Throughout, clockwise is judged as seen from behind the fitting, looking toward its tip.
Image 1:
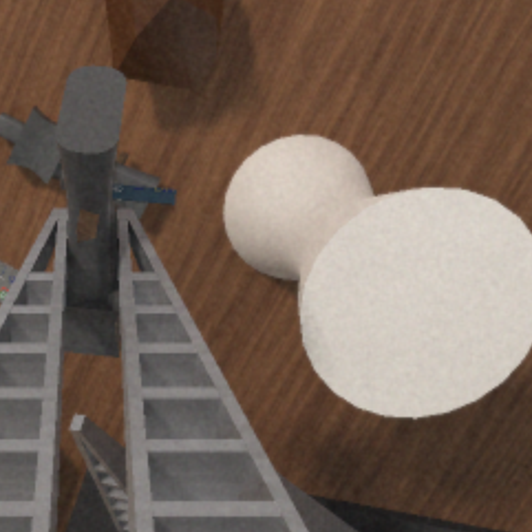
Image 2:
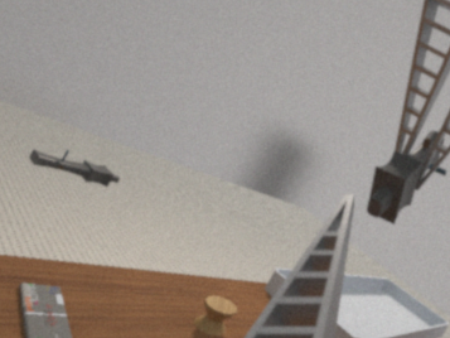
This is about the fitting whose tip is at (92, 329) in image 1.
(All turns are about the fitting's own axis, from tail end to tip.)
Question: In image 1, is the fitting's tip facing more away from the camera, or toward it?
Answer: away

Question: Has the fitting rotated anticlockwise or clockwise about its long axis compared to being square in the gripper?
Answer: clockwise
